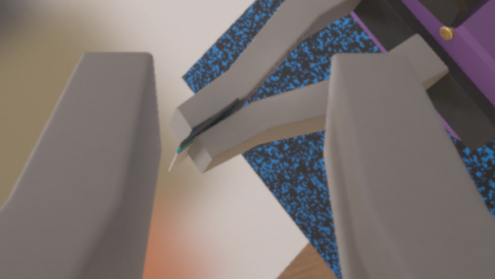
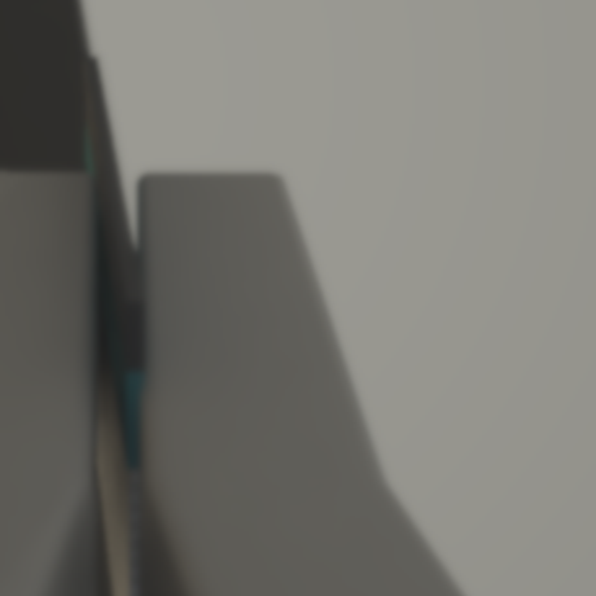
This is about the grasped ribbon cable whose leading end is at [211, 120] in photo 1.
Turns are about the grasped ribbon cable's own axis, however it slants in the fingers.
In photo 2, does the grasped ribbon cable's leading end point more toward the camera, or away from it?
toward

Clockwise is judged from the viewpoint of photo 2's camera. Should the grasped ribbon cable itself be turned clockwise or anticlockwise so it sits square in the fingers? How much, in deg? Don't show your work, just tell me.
clockwise, 6°

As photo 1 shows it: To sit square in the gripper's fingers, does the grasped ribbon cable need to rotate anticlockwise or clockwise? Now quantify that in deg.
clockwise, 6°
